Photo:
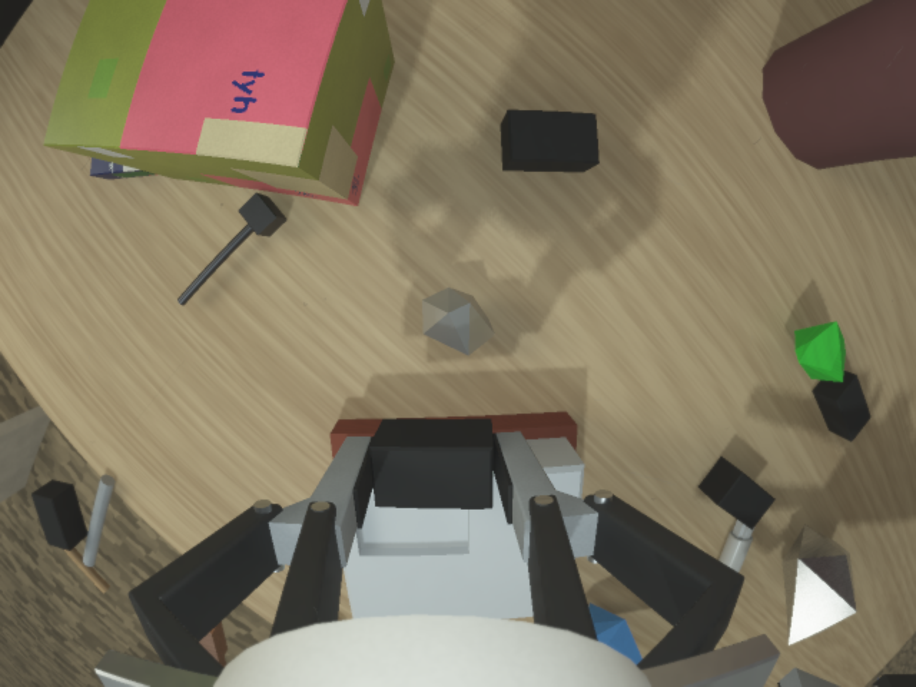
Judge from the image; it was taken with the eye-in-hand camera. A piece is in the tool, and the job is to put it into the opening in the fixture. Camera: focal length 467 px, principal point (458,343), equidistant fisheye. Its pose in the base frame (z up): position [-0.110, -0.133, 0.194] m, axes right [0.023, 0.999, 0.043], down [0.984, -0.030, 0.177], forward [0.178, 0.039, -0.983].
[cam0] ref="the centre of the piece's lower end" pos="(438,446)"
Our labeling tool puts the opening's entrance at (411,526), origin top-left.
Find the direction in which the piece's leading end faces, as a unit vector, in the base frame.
[-0.05, 0.09, -0.99]

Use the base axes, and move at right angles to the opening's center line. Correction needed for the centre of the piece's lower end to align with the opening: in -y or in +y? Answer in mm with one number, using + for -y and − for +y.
12.2

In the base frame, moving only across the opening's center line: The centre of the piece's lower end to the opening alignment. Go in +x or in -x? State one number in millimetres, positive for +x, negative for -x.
36.8

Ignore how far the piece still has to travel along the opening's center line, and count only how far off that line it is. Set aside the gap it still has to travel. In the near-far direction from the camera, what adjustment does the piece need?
Move it farther from the camera.

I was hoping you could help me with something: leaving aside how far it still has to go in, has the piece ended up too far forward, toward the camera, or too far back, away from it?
forward

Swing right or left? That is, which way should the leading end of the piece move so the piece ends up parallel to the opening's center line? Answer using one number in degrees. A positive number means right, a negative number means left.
-5

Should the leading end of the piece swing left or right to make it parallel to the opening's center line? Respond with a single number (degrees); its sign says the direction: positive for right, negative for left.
-5

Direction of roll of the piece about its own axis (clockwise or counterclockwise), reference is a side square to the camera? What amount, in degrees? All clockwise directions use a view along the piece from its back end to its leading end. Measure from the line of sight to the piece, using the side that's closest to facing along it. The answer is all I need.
counterclockwise, 12°

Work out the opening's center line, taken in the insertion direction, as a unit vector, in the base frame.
[0.00, 0.00, -1.00]
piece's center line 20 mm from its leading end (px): (432,473)
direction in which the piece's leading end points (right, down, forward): [0.05, -0.23, 0.97]
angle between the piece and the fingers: 6°
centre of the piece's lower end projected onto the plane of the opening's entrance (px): (438,442)
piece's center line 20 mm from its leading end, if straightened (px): (438,470)
